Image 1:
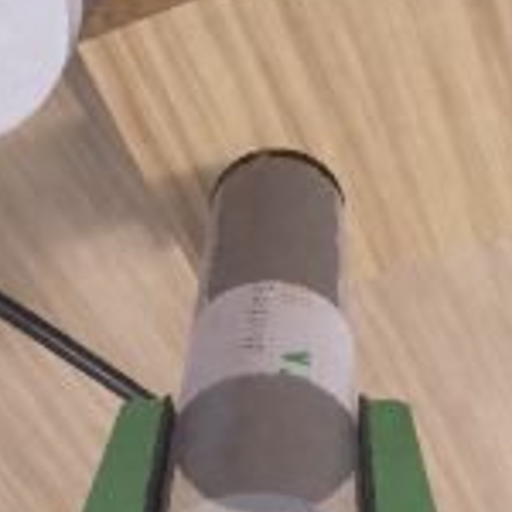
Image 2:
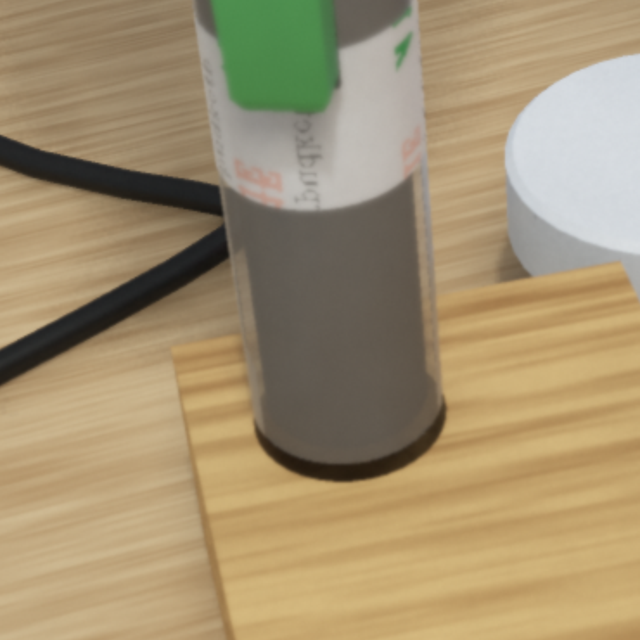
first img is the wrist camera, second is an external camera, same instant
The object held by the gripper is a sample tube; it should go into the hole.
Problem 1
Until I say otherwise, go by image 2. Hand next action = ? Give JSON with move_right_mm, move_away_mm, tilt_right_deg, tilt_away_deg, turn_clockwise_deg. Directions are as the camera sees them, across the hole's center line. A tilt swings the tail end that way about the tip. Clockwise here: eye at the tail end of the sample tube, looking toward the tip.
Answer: {"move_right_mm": 0.1, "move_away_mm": 0.1, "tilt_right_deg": 0, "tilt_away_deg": 0, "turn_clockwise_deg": 0}
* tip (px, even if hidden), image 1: (278, 213)
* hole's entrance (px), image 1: (277, 208)
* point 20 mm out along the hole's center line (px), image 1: (273, 281)
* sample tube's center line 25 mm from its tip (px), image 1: (273, 310)
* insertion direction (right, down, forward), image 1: [0.00, -0.46, 0.89]
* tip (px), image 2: (348, 404)
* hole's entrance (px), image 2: (349, 414)
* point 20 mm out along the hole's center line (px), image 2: (334, 267)
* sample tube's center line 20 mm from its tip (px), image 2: (332, 256)
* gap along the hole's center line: 1.5 mm
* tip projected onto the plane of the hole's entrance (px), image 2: (349, 415)
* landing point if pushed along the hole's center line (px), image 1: (278, 208)
